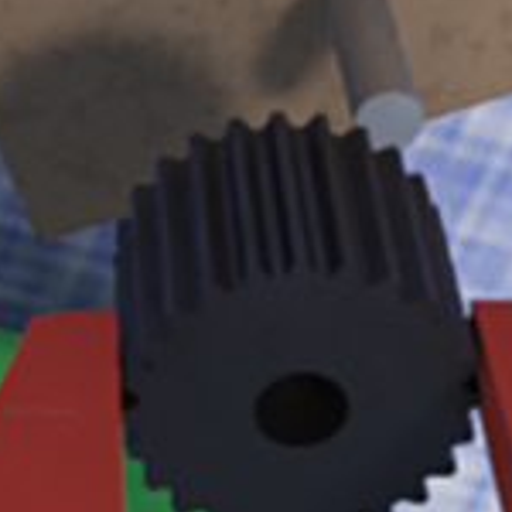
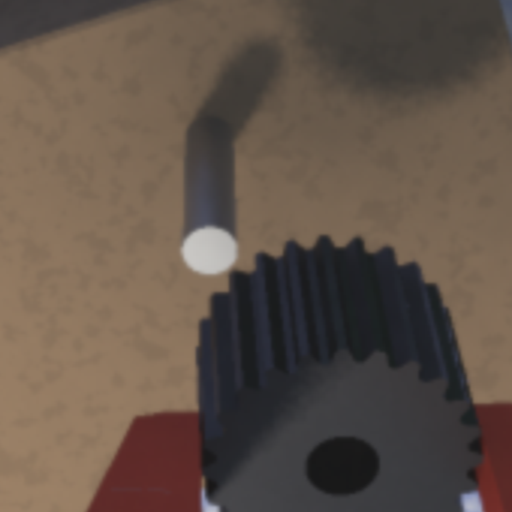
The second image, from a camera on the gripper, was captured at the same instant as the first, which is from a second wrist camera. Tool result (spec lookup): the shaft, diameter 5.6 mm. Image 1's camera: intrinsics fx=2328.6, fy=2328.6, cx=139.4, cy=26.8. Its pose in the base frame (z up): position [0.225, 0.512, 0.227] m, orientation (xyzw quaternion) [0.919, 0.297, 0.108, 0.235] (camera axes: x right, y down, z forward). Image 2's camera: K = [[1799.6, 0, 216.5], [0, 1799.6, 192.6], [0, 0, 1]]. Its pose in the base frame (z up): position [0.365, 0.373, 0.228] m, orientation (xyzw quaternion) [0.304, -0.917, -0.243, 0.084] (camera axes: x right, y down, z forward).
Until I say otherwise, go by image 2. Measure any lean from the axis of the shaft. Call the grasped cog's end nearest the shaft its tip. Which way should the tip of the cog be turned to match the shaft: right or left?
Right

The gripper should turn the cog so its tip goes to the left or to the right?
So the tip goes to the right.
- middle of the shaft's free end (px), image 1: (389, 122)
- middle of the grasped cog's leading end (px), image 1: (278, 251)
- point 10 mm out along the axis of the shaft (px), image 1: (409, 192)
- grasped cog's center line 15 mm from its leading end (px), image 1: (297, 380)
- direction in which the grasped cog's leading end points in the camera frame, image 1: [-0.03, -0.50, 0.87]
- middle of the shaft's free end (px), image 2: (209, 251)
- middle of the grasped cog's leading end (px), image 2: (324, 344)
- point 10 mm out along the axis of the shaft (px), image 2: (210, 305)
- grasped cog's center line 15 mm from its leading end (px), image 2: (339, 443)
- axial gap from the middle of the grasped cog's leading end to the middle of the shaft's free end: 16.9 mm
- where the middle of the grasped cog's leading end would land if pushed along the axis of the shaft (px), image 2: (315, 250)
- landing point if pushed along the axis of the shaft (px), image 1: (254, 127)

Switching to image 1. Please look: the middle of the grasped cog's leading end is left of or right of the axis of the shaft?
left

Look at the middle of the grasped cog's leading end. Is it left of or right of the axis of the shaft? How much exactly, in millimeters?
left, 10.5 mm
